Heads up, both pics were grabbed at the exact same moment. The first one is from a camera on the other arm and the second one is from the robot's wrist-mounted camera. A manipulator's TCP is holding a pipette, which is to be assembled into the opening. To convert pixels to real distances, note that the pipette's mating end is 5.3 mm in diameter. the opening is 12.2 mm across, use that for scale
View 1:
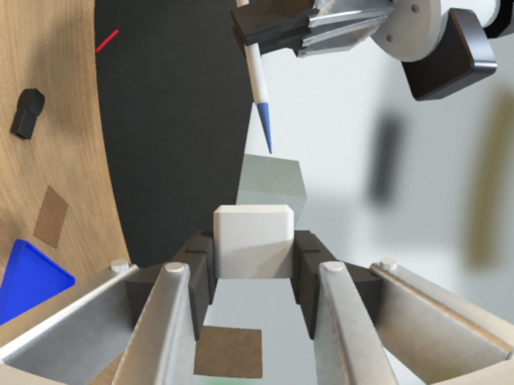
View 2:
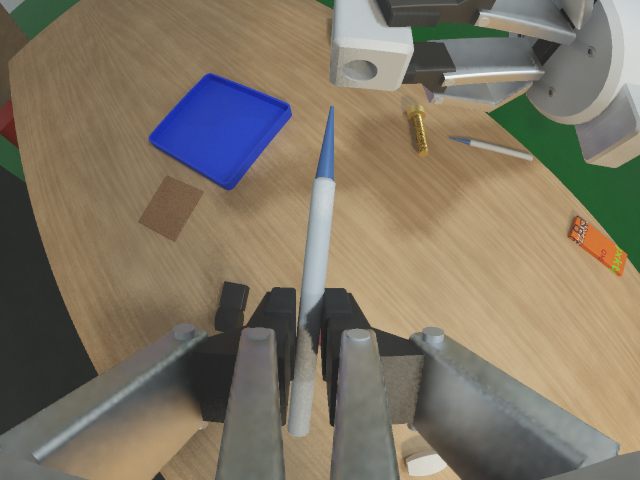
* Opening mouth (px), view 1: [251, 205]
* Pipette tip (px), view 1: [270, 153]
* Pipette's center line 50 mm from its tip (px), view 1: [252, 54]
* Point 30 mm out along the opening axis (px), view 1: [251, 128]
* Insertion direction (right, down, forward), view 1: [0.01, 1.00, -0.05]
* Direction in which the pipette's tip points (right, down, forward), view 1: [0.16, 0.98, -0.10]
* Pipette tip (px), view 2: [332, 106]
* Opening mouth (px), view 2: [360, 71]
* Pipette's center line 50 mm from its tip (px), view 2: [314, 277]
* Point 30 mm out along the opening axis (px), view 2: [360, 145]
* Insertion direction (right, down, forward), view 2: [0.05, -0.98, 0.21]
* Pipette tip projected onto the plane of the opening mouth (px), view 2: [334, 53]
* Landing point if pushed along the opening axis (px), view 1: [271, 205]
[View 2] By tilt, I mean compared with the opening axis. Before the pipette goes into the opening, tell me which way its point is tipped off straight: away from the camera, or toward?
Toward
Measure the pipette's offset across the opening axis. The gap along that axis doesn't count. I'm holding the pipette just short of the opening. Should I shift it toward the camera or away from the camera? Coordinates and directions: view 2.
I should shift it away from the camera.
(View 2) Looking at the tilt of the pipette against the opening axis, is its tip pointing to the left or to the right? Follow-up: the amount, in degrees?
Right, 4 degrees
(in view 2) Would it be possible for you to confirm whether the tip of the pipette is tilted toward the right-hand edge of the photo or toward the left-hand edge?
It is tilted toward the right-hand edge.
